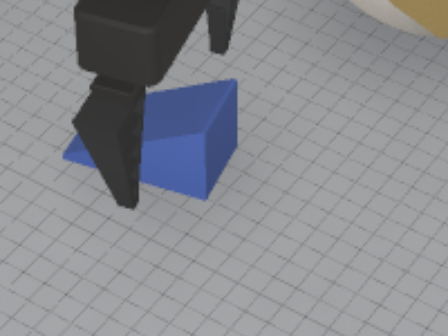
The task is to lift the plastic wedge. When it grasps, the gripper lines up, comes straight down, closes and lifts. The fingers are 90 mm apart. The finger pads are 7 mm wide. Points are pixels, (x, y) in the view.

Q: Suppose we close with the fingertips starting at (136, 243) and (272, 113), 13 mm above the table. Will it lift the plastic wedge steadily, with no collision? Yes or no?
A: No
